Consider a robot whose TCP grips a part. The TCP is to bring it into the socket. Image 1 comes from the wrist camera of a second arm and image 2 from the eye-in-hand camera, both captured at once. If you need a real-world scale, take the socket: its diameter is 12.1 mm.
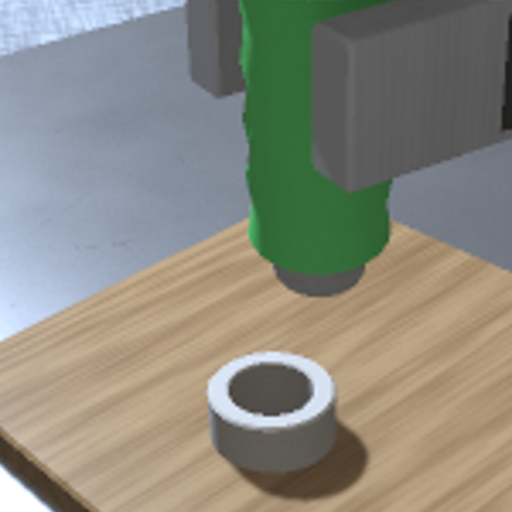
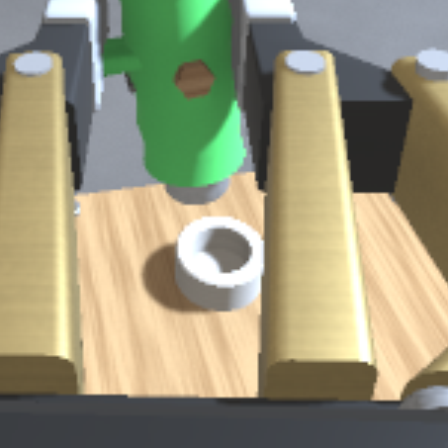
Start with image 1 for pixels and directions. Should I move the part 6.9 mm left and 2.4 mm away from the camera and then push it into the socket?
Not yet. Tilt the part's top 9 degrees away from the camera, pivoting on its tip. Then make that move, and guide it straight in.
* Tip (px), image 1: [319, 268]
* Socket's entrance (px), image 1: [271, 388]
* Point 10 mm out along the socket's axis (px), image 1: [268, 330]
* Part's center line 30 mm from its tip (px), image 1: [318, 73]
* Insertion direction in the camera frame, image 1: [0.11, 0.86, 0.51]
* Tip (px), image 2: [197, 184]
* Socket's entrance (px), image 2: [220, 248]
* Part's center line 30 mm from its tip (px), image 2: [178, 38]
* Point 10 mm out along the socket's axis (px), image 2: [223, 212]
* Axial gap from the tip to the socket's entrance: 21.4 mm
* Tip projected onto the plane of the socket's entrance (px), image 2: [193, 265]
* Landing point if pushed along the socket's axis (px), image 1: [321, 398]

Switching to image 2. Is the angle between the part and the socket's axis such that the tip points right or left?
Right

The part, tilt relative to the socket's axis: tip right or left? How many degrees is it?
Right, 8 degrees

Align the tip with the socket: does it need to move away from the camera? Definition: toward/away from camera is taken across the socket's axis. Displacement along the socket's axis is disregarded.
Yes

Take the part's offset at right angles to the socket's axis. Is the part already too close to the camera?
Yes
